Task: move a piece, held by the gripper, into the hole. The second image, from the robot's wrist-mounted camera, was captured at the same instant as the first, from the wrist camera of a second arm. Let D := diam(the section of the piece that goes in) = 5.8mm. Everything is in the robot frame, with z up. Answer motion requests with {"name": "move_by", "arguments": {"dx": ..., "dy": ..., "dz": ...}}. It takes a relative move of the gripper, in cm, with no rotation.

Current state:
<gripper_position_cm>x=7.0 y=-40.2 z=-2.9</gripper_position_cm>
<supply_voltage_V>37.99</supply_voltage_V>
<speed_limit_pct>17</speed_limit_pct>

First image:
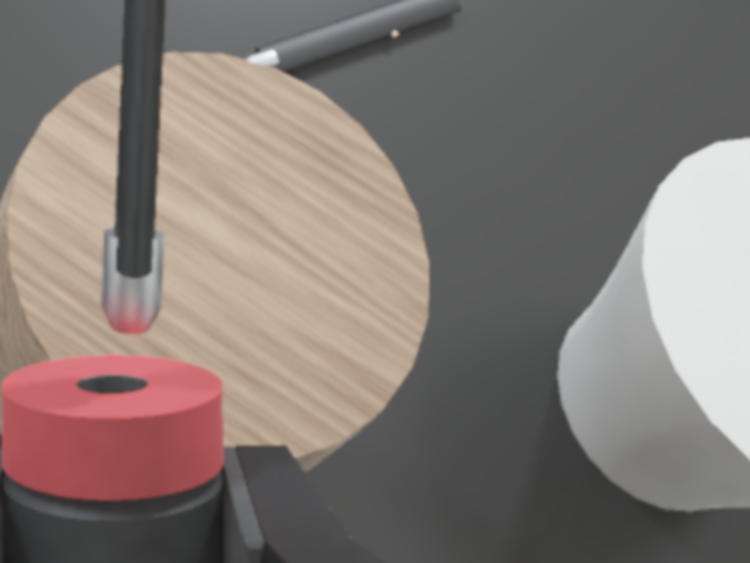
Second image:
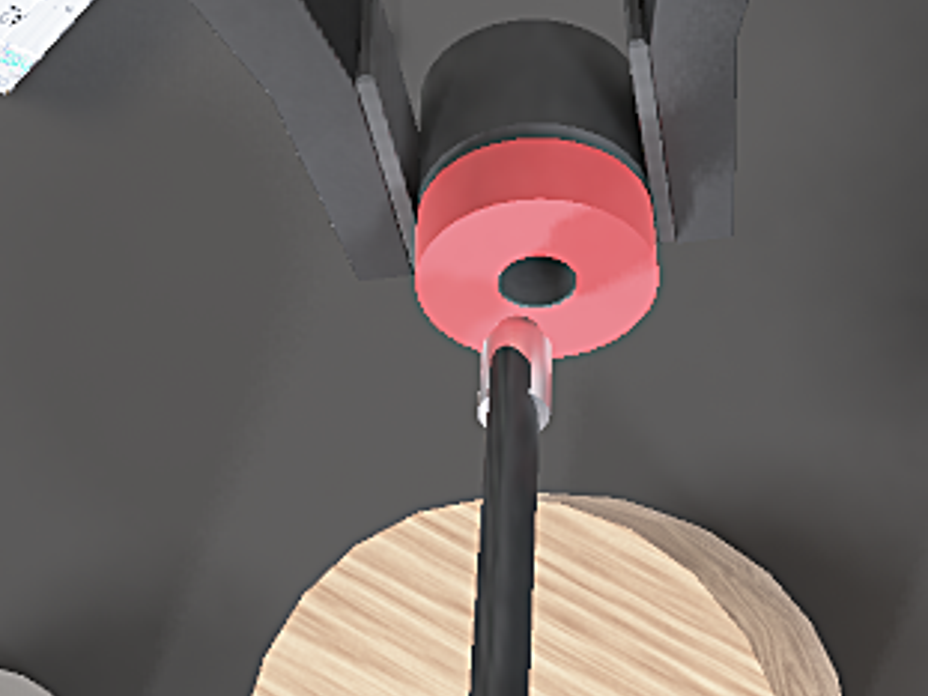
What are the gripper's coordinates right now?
x=7.0 y=-40.2 z=-2.9
